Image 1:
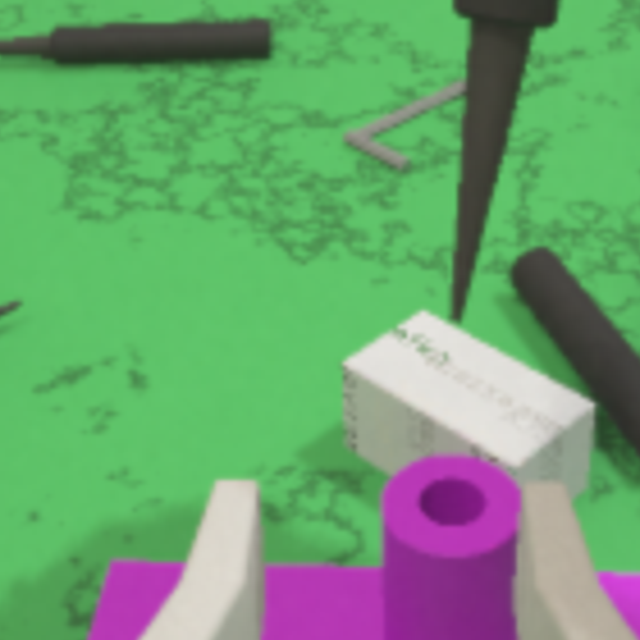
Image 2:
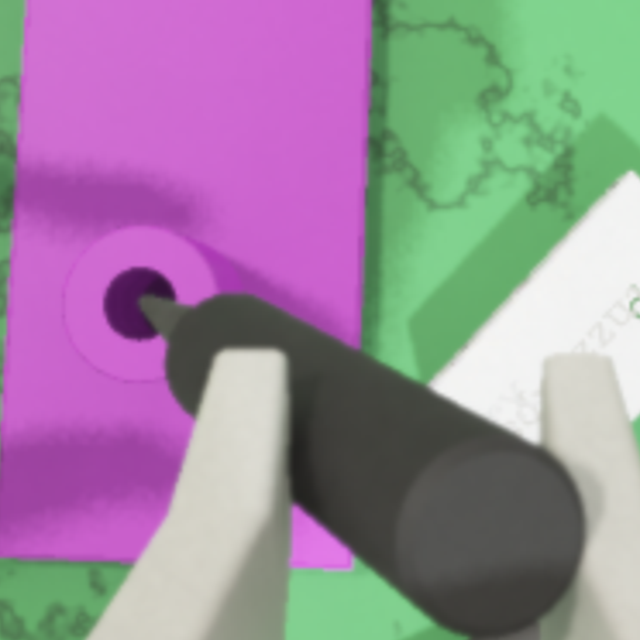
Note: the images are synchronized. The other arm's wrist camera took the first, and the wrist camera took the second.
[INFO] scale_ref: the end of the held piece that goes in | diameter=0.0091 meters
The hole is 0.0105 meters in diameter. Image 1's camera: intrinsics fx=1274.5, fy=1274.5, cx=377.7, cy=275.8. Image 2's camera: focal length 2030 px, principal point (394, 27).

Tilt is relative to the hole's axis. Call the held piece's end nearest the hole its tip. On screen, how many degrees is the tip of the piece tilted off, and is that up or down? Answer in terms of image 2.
8°, up

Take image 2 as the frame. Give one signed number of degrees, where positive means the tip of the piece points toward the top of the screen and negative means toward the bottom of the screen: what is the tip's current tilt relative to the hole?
8

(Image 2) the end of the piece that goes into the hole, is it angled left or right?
left

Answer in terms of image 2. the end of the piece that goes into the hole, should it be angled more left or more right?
right

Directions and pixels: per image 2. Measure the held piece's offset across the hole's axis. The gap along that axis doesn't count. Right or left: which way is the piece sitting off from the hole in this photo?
right
